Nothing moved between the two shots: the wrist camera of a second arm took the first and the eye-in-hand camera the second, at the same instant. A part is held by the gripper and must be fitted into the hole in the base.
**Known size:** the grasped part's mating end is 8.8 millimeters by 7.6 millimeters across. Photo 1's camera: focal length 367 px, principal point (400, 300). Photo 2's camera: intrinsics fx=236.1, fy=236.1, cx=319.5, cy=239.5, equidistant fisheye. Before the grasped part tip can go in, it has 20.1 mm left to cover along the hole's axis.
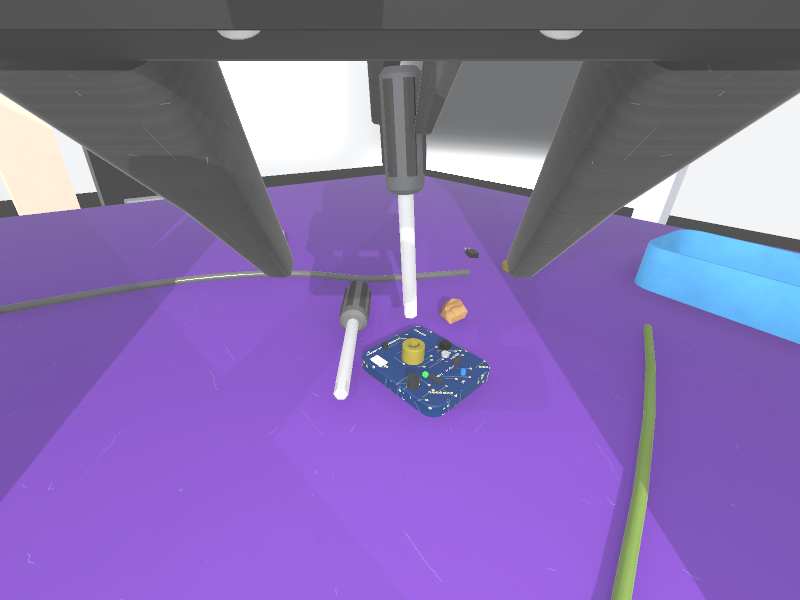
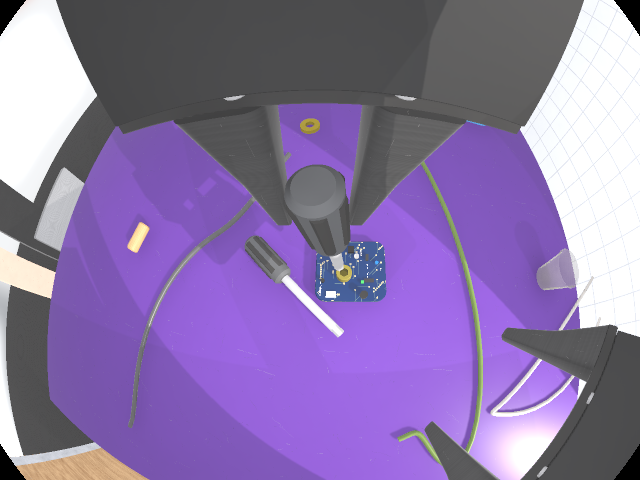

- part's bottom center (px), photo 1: (410, 315)
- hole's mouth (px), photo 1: (413, 344)
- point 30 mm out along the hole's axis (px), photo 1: (416, 305)
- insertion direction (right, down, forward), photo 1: [-0.05, 0.88, 0.47]
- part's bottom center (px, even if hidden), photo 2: (339, 266)
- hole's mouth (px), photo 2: (344, 272)
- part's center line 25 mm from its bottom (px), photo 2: (337, 260)
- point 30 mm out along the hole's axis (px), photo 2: (344, 263)
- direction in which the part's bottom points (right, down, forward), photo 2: [0.14, 0.30, 0.94]
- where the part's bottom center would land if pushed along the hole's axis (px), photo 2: (339, 271)
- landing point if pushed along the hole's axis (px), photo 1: (408, 341)
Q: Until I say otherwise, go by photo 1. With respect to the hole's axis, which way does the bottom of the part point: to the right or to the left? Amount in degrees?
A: 5° right
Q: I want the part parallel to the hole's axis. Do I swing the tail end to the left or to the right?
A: right
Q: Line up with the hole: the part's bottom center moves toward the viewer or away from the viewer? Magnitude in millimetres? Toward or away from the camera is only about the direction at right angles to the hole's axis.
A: 3.4 mm toward
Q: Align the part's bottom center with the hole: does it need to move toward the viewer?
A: yes
